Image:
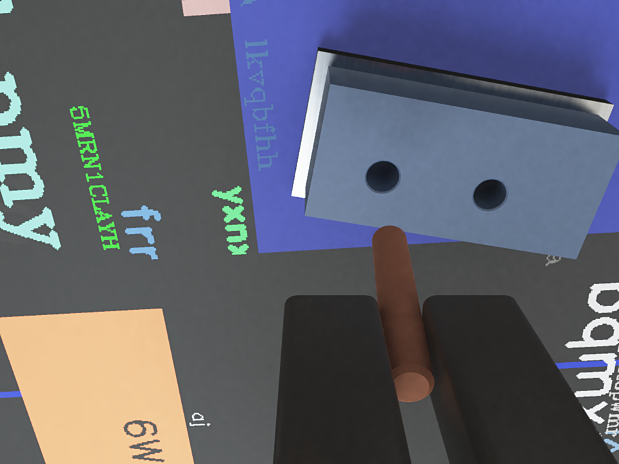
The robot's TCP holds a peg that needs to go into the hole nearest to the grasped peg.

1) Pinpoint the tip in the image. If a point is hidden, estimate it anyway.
(388, 238)

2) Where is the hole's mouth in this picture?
(382, 177)

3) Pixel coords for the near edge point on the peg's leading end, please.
(386, 227)

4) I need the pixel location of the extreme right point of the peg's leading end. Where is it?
(401, 235)

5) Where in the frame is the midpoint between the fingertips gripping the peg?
(397, 325)

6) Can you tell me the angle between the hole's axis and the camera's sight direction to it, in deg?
23

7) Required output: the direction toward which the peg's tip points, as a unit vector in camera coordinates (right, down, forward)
[0.04, -0.47, 0.88]

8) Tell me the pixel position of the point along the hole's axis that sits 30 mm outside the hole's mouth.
(407, 267)

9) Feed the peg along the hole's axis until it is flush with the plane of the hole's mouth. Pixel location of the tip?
(376, 187)

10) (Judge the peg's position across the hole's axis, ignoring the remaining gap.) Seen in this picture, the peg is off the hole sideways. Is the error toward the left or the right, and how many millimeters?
Toward the left, 1.4 mm

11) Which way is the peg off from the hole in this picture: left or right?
left

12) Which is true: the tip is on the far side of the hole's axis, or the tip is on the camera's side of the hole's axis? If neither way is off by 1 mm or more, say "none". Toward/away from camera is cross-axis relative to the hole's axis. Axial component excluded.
far side

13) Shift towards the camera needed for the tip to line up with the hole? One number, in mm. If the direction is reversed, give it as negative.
1.6

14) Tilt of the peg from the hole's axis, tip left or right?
right

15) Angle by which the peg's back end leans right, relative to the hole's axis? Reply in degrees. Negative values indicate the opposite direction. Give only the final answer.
-2
